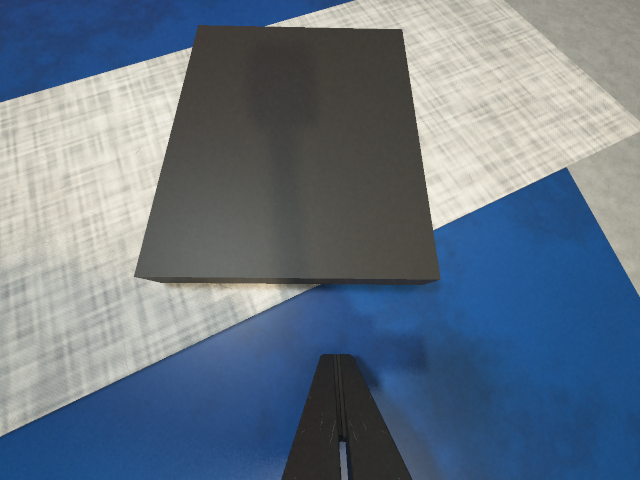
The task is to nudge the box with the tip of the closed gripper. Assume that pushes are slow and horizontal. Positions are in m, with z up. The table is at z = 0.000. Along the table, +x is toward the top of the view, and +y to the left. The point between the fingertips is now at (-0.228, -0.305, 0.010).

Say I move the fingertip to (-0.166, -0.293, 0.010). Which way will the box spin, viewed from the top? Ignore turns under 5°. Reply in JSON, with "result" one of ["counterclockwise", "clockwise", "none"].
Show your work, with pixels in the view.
The push goes from (336, 356) to (314, 238).
In the view, it goes mostly up.
The center of mass is at (297, 139).
The push's line passes through the center of mass.
Pushing up, through the center of mass, slides it with almost no turn.
Answer: {"result": "none"}
